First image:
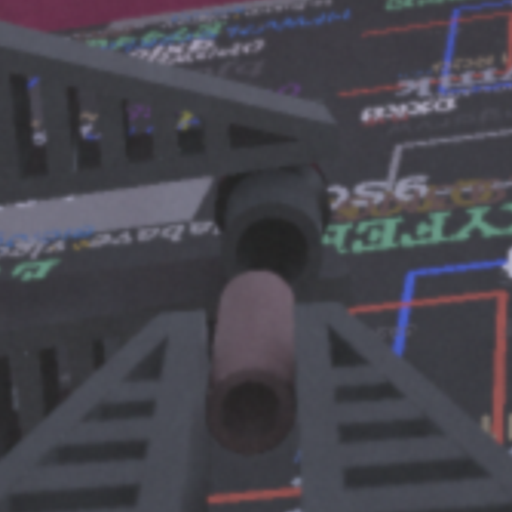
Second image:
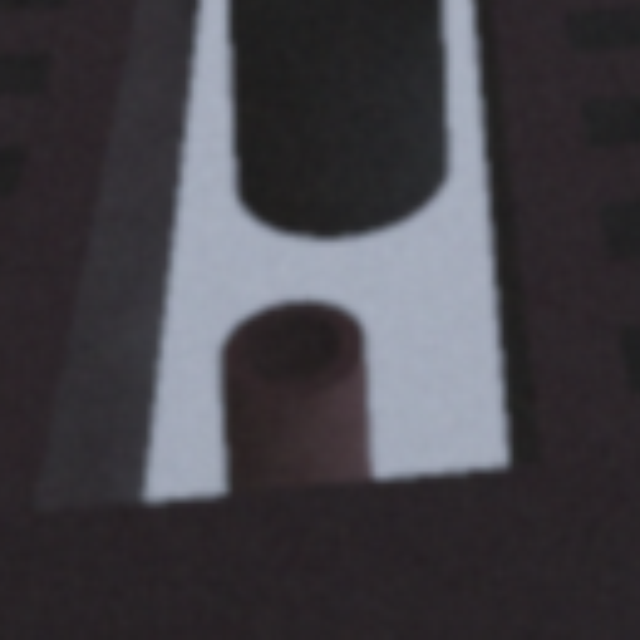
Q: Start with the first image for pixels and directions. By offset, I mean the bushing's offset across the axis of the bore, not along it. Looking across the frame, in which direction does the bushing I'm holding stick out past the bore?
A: To the left.

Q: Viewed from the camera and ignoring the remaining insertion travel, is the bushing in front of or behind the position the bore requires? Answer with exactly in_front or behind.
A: behind
